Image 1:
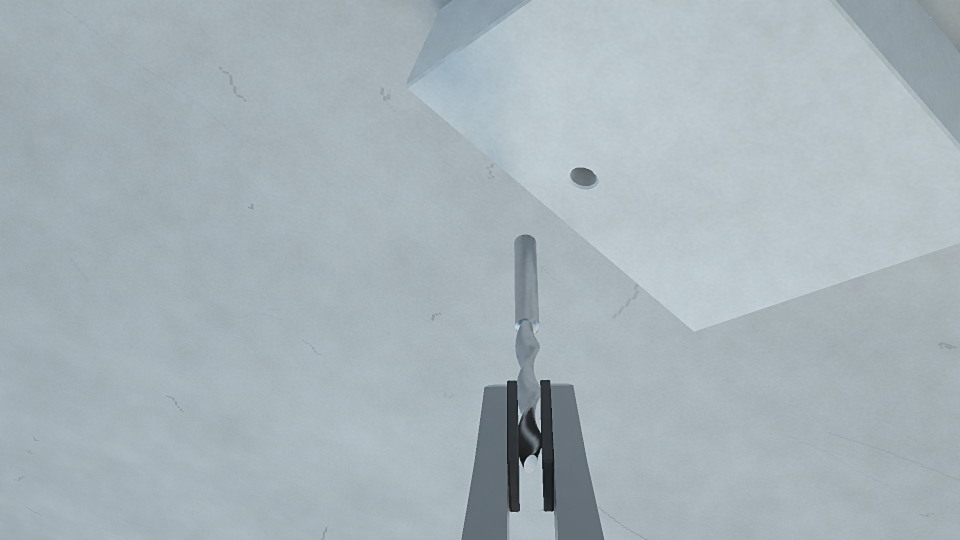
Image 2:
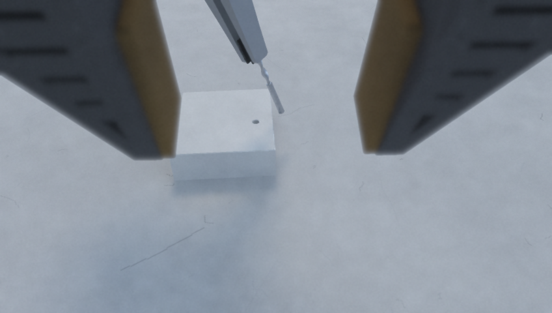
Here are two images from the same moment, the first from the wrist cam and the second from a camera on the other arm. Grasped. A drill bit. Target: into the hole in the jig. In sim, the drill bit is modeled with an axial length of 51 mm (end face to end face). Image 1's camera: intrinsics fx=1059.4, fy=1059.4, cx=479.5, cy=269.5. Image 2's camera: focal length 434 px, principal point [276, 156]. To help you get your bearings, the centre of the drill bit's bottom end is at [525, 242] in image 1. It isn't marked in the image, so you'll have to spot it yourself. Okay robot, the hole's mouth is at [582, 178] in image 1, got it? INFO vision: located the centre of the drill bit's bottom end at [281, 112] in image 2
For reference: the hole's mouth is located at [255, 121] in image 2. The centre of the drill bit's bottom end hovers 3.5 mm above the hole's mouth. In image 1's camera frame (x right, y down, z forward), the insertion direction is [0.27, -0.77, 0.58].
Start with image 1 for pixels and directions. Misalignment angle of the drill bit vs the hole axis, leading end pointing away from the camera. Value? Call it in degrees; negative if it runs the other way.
16

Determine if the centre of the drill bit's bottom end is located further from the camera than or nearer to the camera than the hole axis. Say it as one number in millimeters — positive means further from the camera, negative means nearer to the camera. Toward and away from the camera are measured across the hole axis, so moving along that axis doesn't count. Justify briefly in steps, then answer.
Image 1: leading end at [525, 242], hole at [582, 178]
Image 2: leading end at [281, 112], hole at [255, 121]
Let g be the gap along the axis, d the offset away from image 1's camera, and s the offset to the right in image 1
s ≈ -6.2 mm
In image 1 it looks 13.6 mm out along the axis: 0.75 g + 0.67 d + 0.02 s = 13.6
In image 2 it looks 17.3 mm across the axis (right is positive): 0.83 d - 0.55 s = 17.3
Solving: g = 3.3 mm, d = 16.7 mm
Answer: 16.7

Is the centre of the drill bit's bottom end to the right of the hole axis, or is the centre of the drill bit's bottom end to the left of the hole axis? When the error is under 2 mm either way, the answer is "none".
left

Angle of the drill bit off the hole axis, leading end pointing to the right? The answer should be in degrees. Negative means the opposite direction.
-12
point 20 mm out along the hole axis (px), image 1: [555, 271]
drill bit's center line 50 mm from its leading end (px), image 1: [530, 457]
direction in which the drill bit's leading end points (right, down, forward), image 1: [0.02, -0.63, 0.78]
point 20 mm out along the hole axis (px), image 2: [254, 94]
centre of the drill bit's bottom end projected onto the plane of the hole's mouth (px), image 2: [281, 116]
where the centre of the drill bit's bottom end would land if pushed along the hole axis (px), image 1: [529, 227]

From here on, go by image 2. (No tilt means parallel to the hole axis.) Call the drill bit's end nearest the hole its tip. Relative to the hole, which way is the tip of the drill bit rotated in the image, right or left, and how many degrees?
Right, 20 degrees

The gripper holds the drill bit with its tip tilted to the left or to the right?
The tip is tilted to the right.
